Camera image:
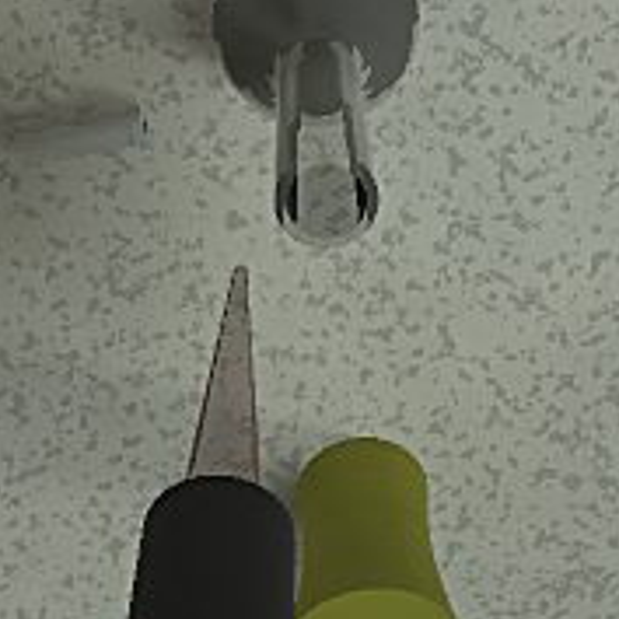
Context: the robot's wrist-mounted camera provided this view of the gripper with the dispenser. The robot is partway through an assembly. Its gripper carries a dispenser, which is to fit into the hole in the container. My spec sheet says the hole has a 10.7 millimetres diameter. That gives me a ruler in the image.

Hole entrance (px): [326, 202]
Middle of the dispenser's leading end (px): [240, 270]
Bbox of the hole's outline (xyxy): [286, 164, 366, 238]
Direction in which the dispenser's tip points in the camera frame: [0.02, -0.24, 0.97]
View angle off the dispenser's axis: 25°
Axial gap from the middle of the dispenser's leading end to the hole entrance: 15.6 mm
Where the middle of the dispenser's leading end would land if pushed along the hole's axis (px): [244, 220]

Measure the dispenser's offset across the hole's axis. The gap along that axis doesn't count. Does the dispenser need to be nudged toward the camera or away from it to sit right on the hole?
Toward it

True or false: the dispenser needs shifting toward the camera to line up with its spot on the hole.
True

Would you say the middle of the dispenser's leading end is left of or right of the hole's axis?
Left
